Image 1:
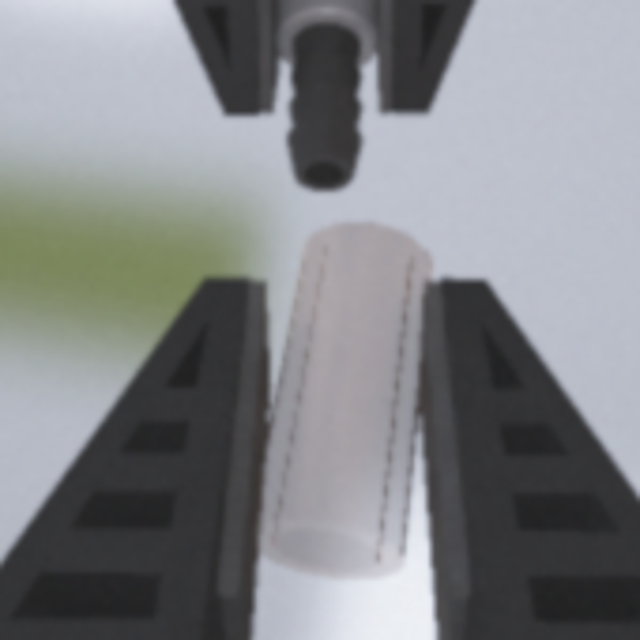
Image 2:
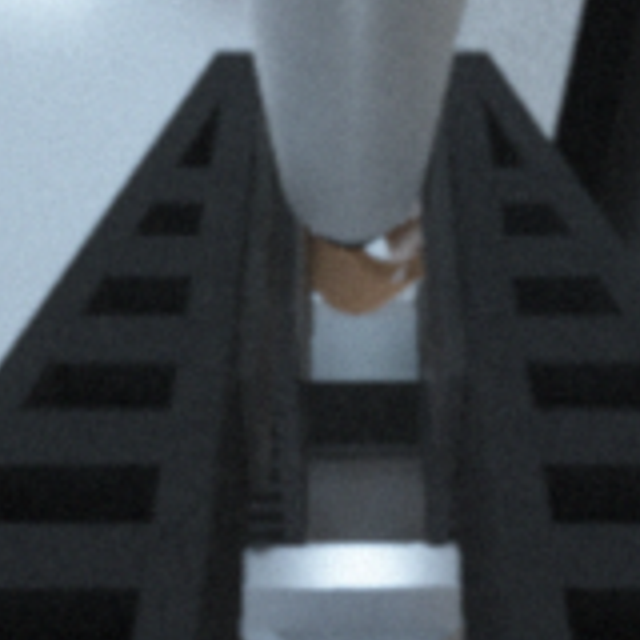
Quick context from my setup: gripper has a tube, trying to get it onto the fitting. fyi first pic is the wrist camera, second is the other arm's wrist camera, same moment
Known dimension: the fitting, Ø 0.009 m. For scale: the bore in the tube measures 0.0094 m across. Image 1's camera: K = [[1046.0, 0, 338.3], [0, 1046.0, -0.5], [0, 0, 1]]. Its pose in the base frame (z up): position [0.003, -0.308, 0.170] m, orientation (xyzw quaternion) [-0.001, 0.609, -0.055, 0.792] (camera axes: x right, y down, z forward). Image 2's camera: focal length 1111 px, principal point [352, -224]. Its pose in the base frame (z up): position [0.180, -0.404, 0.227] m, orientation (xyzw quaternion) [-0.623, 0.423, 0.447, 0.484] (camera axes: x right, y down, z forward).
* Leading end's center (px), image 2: [393, 217]
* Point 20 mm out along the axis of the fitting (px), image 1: [320, 337]
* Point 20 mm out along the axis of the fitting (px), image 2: [350, 246]
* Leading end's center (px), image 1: [368, 257]
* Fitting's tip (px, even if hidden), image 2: [351, 212]
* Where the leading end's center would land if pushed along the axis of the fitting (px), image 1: [367, 181]
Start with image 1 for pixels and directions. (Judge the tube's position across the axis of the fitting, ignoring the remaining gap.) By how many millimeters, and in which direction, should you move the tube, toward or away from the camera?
1.4 mm toward the camera
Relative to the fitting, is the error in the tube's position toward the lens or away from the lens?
Away from the lens
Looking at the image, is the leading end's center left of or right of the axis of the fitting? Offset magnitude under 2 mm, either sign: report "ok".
Right
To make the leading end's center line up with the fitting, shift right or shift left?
Left
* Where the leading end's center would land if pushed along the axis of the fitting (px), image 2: [396, 198]
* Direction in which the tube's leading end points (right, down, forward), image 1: [0.14, -0.69, 0.71]
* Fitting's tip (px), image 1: [324, 174]
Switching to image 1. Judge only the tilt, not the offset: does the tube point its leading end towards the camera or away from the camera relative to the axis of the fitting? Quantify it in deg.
0.2° towards
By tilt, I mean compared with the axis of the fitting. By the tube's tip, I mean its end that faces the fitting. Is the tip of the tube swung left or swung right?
It's swung right.
